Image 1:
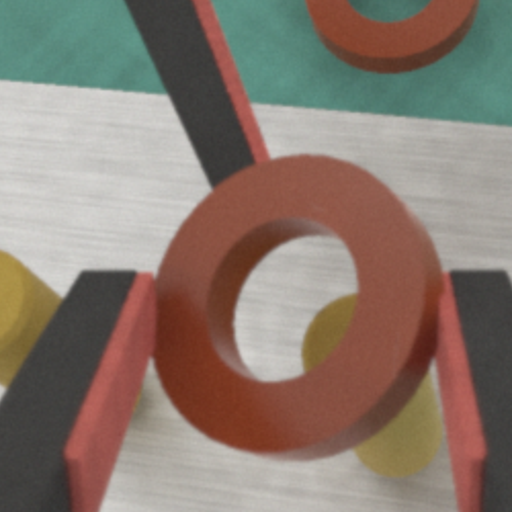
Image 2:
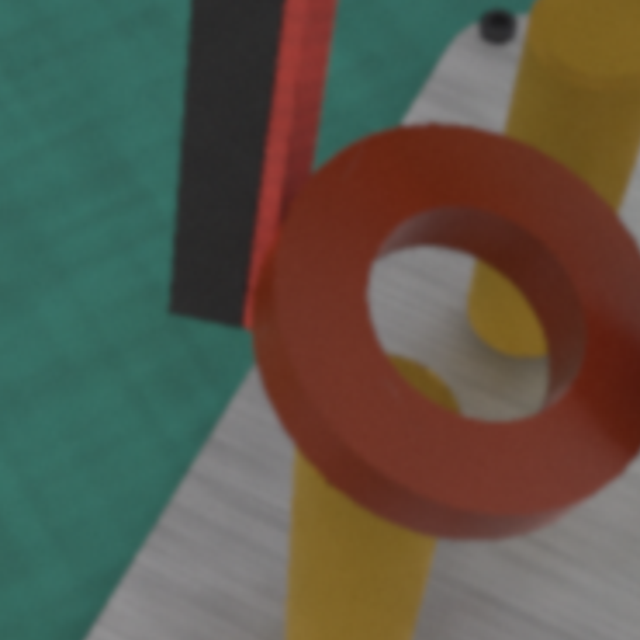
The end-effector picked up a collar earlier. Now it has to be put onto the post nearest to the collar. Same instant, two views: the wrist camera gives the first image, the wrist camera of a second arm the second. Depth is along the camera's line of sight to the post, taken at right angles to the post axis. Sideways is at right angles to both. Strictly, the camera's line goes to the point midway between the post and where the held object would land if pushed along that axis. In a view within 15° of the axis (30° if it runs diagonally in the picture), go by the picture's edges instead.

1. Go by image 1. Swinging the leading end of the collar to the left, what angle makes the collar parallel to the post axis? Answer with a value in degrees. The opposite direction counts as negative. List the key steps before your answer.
Leading end at [305, 312]
10 mm back along its center line: [268, 291]
If it were straight, that would be at [292, 288]
The difference has a component of 22.9 px to the left
At about 8.54 px/mm, that's 22.9 / 8.54 = 2.7 mm
Its back end leans asin(2.7 / 10) = 16° that way, so its leading end points to the right
Answer: +16

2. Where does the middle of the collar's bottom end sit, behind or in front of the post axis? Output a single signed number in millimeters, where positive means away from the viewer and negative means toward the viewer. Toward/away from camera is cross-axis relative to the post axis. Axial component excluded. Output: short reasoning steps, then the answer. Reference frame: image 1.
Image 1: leading end at [305, 312], post at [361, 348]
Image 2: leading end at [446, 348], post at [380, 419]
Let g be the gap along the axis, d the offset away from image 1's camera, and s the offset to the right in image 1
s ≈ -4.5 mm
In image 1 it looks 6.8 mm out along the axis: 0.28 g + 0.96 d + 0.05 s = 6.8
In image 2 it looks 7.2 mm out along the axis: 0.49 g - 0.84 d - 0.23 s = 7.2
Solving: g = 16.8 mm, d = 2.4 mm
Answer: +2.4

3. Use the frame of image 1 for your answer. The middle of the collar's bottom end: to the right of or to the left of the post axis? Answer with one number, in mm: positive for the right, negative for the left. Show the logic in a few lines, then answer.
Leading end at [305, 312], post at [361, 348]
Gap along the axis ≈ 16.7 mm
Pushed straight on, it lands at [324, 347]
Its miss has a component of 32.4 px to the left
Scale that way ≈ 7.26 px/mm
Offset = 32.4 / 7.26 = 4.5 mm
Answer: -4.5
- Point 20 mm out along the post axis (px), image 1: [343, 306]
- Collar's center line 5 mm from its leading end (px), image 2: [468, 323]
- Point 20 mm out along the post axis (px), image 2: [396, 309]
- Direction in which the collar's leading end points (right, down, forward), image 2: [-0.28, 0.30, 0.91]
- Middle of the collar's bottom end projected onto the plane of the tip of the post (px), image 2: [427, 437]
